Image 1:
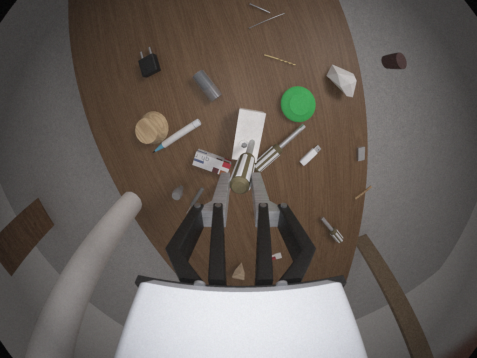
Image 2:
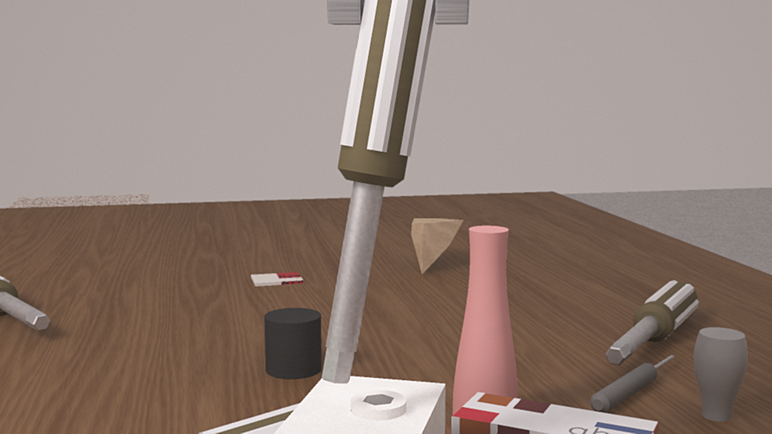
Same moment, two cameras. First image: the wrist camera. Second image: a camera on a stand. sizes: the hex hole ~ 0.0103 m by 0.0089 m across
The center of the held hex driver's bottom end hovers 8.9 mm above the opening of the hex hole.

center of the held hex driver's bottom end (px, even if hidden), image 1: (252, 141)
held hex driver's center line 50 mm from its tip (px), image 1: (248, 155)
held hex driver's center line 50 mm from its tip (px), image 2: (363, 218)
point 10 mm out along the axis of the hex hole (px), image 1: (244, 147)
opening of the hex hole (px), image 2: (378, 399)
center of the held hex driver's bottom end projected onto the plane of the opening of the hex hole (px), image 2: (335, 408)
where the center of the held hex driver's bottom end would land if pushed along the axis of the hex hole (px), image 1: (251, 140)
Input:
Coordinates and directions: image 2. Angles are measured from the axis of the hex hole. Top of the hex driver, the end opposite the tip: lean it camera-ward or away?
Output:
Camera-ward
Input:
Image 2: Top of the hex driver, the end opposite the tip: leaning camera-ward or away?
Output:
Away
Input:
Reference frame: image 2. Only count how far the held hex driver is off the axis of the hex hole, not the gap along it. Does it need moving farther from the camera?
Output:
Yes.
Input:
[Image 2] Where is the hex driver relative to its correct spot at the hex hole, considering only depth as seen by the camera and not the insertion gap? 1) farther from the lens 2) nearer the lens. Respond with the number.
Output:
2
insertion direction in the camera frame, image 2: [0.00, 0.98, 0.17]
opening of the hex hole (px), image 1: (244, 145)
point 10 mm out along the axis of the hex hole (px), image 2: (378, 369)
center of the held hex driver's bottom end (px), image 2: (335, 380)
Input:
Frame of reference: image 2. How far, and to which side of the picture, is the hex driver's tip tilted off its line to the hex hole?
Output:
10° to the left
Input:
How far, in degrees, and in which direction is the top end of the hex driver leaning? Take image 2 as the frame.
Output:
10° to the right
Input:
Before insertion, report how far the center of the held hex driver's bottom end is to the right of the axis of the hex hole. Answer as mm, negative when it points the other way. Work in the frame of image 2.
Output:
-13.2
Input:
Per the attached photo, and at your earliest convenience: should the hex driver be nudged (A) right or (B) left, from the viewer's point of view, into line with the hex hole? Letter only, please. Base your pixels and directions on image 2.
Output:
A
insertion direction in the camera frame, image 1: [0.00, -0.45, 0.89]
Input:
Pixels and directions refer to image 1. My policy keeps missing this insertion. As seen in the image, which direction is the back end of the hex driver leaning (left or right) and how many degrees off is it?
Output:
Left, 9 degrees
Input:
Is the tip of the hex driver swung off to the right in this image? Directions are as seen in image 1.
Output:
Yes.
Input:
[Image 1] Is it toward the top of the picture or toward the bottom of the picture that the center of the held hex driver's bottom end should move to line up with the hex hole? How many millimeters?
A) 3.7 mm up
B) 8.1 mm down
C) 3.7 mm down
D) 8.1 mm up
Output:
B
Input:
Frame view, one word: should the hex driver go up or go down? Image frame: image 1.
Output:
down
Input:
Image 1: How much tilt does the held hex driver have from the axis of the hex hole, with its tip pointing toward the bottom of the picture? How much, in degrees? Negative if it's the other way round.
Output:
-7
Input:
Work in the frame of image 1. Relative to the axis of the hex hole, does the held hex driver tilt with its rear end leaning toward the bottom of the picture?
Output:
yes
